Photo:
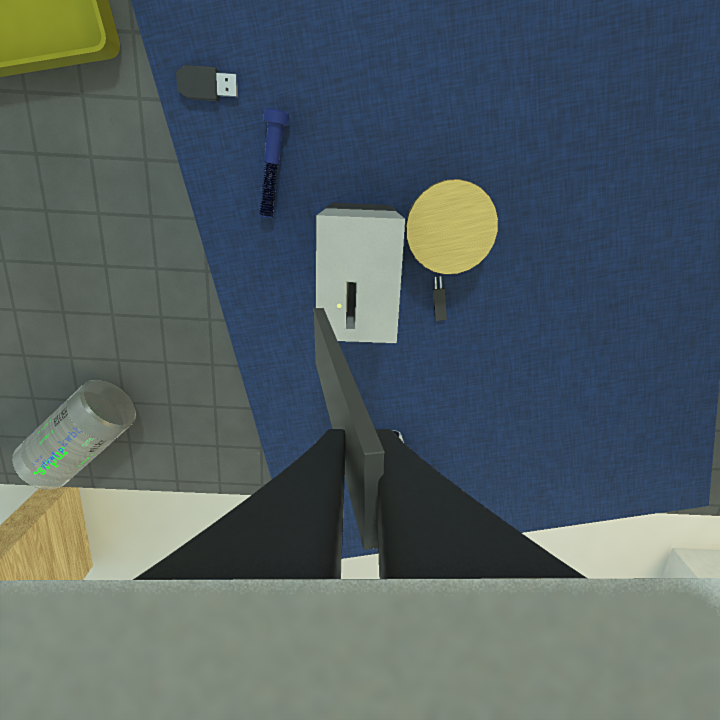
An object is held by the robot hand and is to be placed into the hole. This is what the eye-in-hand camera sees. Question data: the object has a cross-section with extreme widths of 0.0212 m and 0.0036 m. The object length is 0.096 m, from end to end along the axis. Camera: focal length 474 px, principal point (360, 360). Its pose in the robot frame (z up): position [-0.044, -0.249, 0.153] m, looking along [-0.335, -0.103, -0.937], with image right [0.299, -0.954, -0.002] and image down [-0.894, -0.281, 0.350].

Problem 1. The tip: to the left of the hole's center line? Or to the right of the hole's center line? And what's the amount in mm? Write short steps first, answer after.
Tip at (319, 335), hole at (351, 306)
Gap along the axis ≈ 44.9 mm
Pushed straight in, it lands at (327, 306)
Its miss has a component of 23.4 px to the left
Scale that way ≈ 2.2 px/mm
Offset = 23.4 / 2.2 = 10.6 mm
=> 10.6 mm left

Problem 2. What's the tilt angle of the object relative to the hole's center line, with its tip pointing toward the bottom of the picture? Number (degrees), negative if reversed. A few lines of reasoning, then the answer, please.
Tip at (319, 335)
50 mm back along its center line: (338, 394)
If it were straight, that would be at (304, 392)
The difference has a component of 2.8 px toward the bottom of the picture
At about 3.4 px/mm, that's 2.8 / 3.4 = 0.8 mm
Its back end leans asin(0.8 / 50) = 1° that way, so its tip points toward the top of the picture
=> -1

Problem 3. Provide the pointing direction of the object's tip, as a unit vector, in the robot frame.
[-0.04, 0.18, -0.98]

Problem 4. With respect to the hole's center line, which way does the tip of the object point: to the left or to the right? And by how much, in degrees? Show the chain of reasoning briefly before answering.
Tip at (319, 335)
50 mm back along its center line: (338, 394)
If it were straight, that would be at (304, 392)
The difference has a component of 33.8 px to the right
At about 3.72 px/mm, that's 33.8 / 3.72 = 9.1 mm
Its back end leans asin(9.1 / 50) = 10° that way, so its tip points to the left
=> 10° left

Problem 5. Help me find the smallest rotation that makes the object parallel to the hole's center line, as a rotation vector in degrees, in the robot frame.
[-10, -2, 0]

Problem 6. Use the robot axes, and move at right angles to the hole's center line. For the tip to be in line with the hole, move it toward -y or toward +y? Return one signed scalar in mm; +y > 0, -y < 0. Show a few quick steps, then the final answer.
Move to the right ≈ 10.7 mm, along [0.30, -0.95, 0.00]
Move toward the bottom of the picture ≈ 0.1 mm, along [-0.95, -0.30, 0.00]
y: 10.7 × -0.95 + 0.1 × -0.3 = -10.2 mm
=> -10.2

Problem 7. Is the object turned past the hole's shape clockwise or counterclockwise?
counterclockwise

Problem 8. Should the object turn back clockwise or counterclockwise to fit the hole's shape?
clockwise
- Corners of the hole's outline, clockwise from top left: (347, 282), (356, 282), (354, 329), (345, 329)
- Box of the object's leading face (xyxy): [313, 307, 325, 363]
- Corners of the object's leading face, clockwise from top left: (313, 308), (323, 307), (325, 362), (315, 363)
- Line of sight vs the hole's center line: 14°
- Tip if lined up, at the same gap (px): (348, 336)
